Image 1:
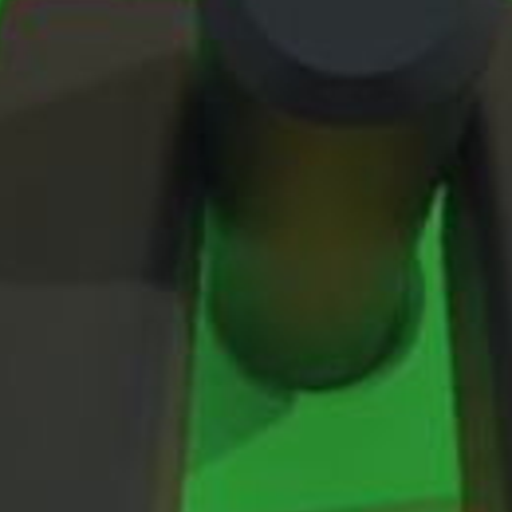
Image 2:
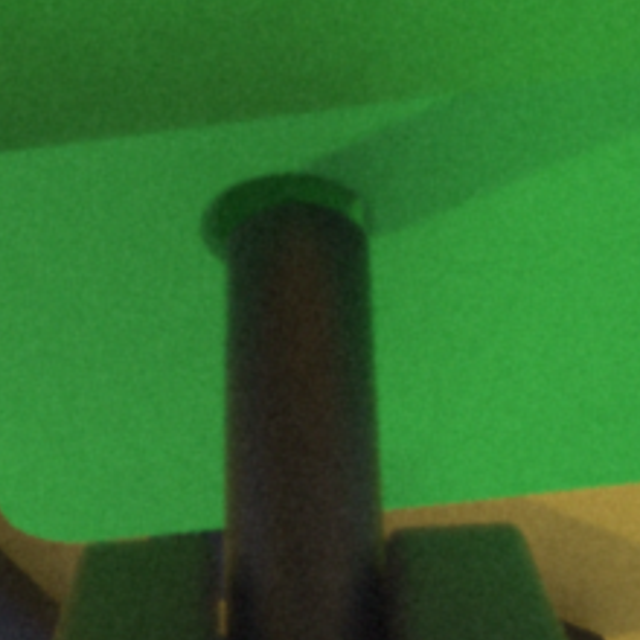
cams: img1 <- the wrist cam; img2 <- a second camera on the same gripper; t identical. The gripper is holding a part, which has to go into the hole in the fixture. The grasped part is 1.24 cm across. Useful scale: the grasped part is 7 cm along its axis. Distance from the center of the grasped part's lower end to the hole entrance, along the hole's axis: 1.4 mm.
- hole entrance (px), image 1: (313, 293)
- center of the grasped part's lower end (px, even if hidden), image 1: (300, 296)
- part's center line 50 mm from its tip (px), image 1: (332, 99)
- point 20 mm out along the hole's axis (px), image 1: (321, 217)
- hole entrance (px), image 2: (286, 227)
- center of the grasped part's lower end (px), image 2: (297, 235)
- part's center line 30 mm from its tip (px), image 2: (304, 533)
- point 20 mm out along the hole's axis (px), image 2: (293, 422)
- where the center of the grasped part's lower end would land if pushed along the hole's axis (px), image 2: (296, 222)
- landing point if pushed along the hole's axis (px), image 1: (300, 301)
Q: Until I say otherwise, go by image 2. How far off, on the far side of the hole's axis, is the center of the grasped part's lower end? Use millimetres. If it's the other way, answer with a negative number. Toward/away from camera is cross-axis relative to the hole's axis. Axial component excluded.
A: -0.6
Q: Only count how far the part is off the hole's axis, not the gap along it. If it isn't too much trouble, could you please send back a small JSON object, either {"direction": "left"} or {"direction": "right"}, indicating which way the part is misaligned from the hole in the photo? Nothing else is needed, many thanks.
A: {"direction": "right"}
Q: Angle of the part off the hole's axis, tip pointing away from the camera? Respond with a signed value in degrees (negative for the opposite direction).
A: 2
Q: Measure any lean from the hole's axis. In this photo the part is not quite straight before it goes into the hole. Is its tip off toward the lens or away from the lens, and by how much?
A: Away from the lens, 2°
